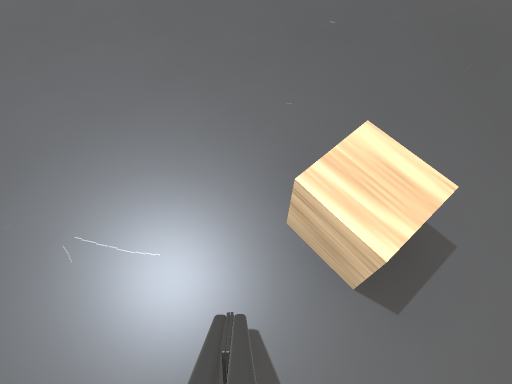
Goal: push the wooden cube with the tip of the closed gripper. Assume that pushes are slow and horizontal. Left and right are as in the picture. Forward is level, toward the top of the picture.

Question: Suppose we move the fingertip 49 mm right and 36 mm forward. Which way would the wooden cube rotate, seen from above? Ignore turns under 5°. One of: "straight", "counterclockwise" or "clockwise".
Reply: counterclockwise
